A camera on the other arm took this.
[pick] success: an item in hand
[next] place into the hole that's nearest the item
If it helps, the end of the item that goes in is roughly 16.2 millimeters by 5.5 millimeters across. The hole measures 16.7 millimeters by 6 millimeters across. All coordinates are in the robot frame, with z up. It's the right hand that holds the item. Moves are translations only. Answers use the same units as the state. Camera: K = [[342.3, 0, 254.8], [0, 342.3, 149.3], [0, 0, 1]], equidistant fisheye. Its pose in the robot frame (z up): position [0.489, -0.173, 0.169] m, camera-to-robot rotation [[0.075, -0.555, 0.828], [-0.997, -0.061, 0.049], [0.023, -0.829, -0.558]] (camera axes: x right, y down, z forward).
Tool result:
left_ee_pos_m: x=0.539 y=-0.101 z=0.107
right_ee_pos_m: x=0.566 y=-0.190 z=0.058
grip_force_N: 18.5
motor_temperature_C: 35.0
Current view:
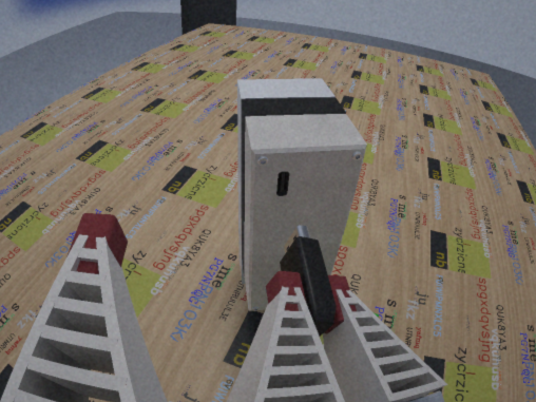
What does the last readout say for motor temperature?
35.0 C

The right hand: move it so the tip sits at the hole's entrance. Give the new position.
x=0.601 y=-0.184 z=0.059

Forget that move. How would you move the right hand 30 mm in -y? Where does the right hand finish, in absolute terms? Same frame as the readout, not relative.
x=0.566 y=-0.220 z=0.058
